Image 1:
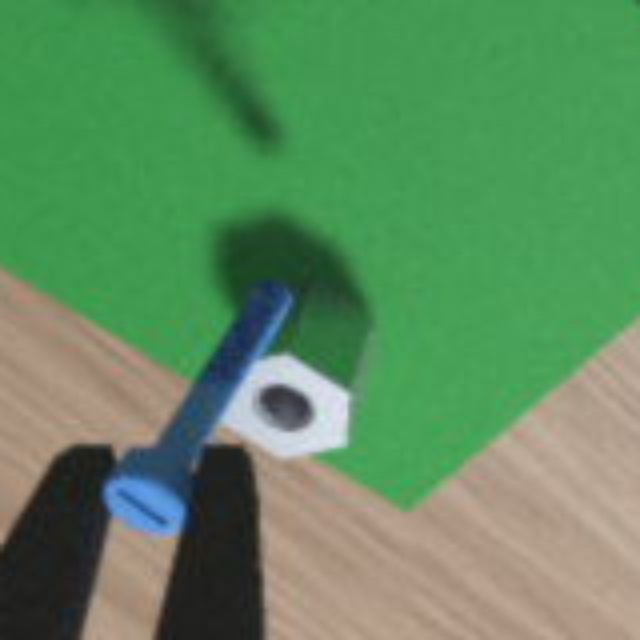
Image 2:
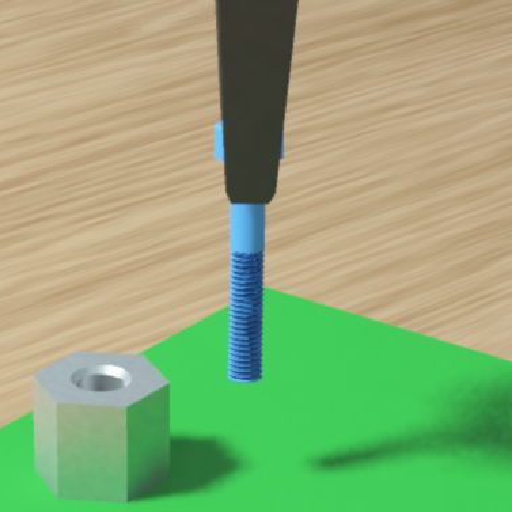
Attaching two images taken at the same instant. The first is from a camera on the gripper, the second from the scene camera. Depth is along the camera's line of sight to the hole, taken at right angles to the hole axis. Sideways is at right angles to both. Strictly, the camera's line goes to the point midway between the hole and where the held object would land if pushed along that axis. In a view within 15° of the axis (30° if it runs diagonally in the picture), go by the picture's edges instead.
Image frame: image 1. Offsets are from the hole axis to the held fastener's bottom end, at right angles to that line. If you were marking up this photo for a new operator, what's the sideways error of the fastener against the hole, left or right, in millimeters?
Left, 4 mm
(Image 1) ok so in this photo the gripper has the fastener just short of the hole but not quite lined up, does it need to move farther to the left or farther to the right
farther to the right
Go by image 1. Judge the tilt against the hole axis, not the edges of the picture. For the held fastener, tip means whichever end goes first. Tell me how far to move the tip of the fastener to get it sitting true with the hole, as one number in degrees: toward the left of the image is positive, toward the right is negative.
7.7°
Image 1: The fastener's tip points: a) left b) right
b
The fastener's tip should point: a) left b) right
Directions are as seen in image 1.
a
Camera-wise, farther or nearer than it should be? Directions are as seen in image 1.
Nearer
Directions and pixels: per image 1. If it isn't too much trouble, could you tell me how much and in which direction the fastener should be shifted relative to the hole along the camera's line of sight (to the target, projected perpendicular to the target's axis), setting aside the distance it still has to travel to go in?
12 mm away from the camera
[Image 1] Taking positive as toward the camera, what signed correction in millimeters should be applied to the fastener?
-12 mm
